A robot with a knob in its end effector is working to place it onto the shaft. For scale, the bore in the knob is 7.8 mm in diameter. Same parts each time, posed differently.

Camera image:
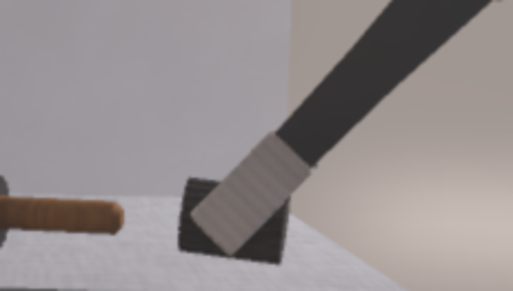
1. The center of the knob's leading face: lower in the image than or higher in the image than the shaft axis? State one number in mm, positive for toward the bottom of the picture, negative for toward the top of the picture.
-1.5
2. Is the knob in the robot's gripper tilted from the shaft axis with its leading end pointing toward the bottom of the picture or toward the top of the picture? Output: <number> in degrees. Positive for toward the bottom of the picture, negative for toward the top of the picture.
-5
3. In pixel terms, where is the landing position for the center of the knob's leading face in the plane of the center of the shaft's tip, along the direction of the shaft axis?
x=125, y=211
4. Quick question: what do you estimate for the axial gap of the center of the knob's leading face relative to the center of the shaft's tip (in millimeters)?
13.3

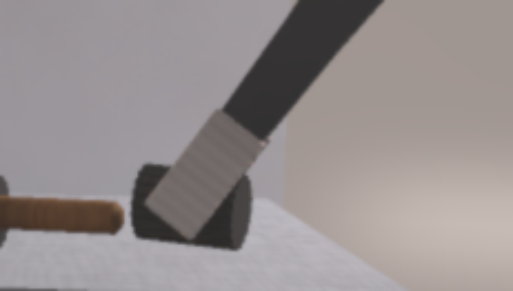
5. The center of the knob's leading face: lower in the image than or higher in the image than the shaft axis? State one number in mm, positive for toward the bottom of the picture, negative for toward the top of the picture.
-4.0
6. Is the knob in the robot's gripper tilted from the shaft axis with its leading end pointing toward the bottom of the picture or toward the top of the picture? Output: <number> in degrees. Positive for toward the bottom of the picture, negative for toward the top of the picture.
-4
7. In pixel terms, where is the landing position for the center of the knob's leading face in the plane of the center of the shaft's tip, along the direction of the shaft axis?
x=120, y=200
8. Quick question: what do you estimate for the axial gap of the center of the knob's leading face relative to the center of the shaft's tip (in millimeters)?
4.9

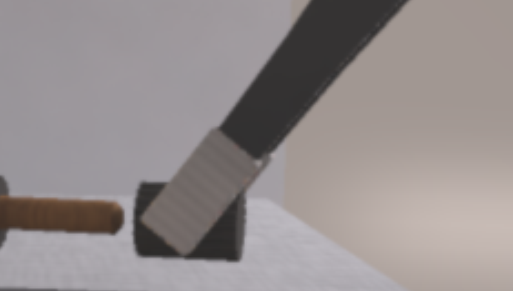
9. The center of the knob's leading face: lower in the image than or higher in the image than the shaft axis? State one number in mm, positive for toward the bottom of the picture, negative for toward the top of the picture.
0.0
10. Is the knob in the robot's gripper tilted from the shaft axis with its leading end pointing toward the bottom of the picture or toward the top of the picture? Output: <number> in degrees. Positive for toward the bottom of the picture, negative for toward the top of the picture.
0
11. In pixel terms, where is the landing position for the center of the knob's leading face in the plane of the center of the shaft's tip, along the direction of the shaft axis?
x=122, y=218
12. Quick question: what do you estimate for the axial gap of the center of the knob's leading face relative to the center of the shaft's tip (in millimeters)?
4.0

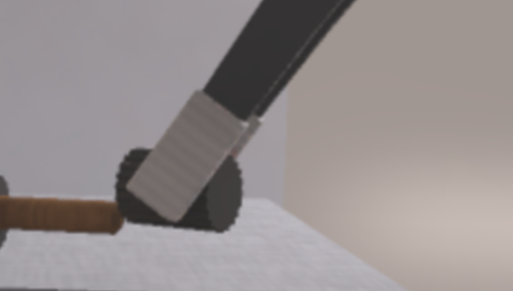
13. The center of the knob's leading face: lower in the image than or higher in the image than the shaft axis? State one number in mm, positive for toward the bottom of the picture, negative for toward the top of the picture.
-7.2
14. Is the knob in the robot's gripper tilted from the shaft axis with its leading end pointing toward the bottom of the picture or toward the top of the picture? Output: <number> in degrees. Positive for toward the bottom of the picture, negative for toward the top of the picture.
-2
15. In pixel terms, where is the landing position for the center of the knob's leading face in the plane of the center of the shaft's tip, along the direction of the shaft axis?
x=121, y=185
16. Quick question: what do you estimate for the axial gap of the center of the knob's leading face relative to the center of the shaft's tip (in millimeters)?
3.0

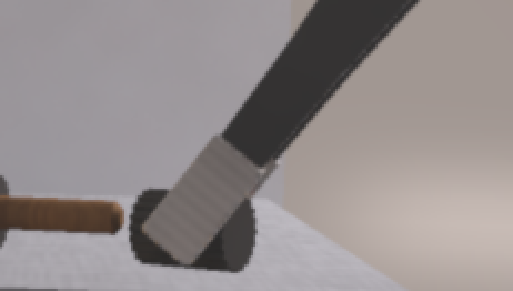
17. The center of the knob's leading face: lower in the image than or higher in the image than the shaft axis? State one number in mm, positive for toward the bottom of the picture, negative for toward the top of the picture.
1.5
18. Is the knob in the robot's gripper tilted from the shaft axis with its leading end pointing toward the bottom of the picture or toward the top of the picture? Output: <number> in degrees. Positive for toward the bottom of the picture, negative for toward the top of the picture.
-2
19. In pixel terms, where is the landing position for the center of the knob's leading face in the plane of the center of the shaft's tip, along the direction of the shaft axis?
x=118, y=224
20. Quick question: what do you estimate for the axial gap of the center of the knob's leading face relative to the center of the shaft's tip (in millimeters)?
6.4

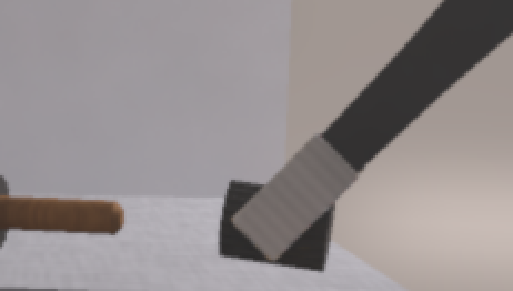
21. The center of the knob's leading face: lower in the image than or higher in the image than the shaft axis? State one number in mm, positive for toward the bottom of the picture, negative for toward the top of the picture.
-1.1
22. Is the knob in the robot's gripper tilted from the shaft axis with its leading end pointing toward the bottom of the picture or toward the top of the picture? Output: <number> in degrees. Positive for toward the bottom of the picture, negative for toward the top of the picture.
-6
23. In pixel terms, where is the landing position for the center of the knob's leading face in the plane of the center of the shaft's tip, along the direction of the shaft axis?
x=118, y=213
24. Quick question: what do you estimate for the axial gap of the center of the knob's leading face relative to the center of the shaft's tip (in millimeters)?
23.5

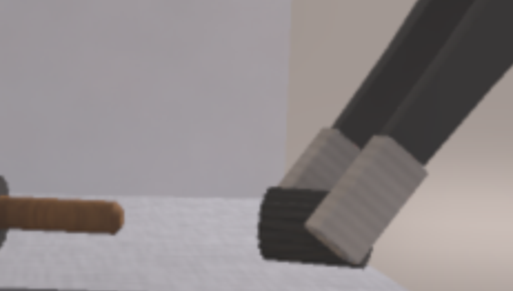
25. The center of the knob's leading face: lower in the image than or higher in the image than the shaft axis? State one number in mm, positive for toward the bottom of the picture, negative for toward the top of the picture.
-0.4
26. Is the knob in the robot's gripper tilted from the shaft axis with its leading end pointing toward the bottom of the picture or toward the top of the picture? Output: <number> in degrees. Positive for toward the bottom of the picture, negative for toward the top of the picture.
-2
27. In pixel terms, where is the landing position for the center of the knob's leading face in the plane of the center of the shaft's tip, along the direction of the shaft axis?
x=131, y=216
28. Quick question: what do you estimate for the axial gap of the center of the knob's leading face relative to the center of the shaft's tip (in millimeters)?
31.2

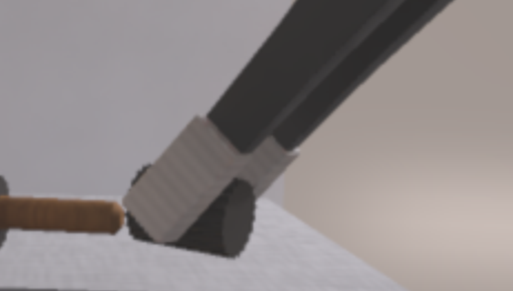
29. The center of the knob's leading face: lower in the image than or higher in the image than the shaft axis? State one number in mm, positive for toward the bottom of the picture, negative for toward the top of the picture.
-3.7
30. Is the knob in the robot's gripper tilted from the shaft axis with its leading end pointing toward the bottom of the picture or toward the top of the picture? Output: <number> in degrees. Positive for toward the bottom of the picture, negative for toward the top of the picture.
-7
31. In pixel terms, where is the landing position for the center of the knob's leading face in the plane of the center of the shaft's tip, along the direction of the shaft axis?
x=112, y=200
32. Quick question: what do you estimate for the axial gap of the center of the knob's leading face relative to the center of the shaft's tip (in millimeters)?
6.7
